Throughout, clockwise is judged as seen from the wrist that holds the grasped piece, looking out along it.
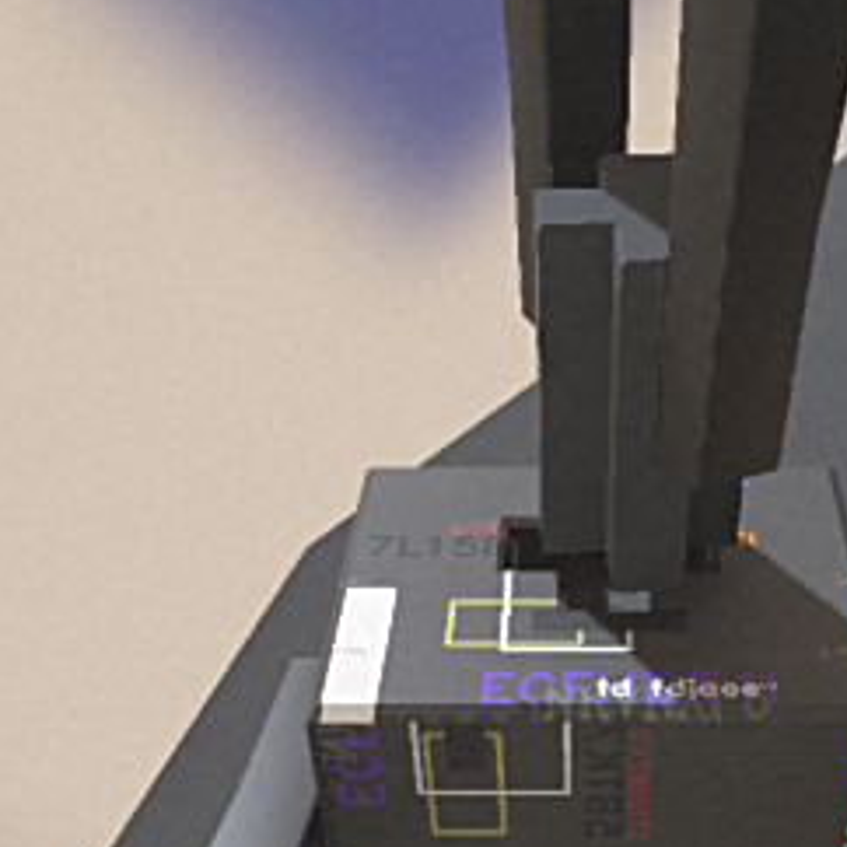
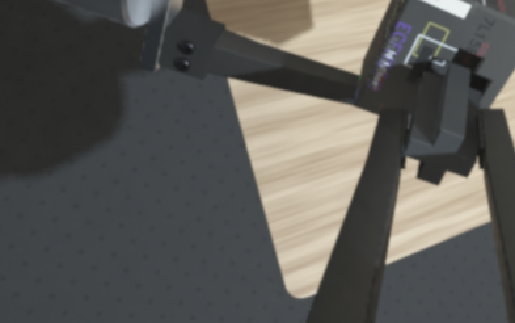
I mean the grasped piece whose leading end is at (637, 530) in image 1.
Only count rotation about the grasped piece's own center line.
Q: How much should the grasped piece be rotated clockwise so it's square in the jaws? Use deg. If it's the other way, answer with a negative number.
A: -21
